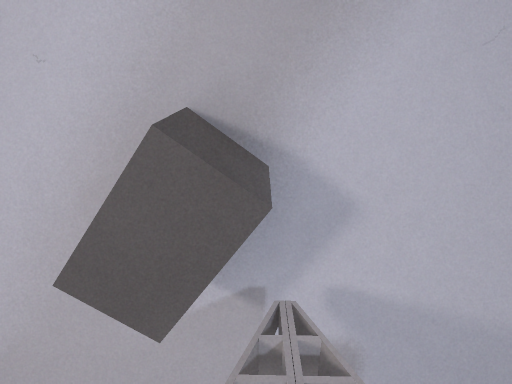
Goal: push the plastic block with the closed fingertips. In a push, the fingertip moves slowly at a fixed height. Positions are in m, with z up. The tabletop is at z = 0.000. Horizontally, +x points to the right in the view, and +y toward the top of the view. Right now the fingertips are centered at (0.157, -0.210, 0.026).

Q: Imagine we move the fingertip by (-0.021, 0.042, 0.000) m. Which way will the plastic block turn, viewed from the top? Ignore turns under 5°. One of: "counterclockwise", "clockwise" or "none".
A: counterclockwise
